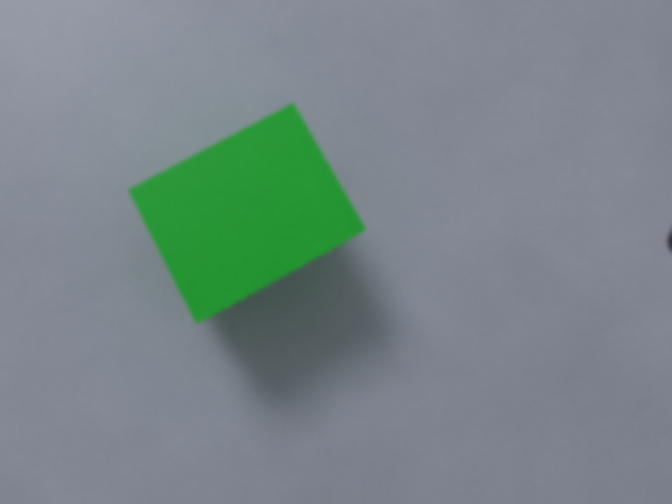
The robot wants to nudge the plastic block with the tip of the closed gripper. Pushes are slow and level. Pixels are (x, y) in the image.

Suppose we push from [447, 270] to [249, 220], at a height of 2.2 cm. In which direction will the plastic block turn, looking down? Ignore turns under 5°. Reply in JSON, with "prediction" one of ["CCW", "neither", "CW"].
{"prediction": "CCW"}
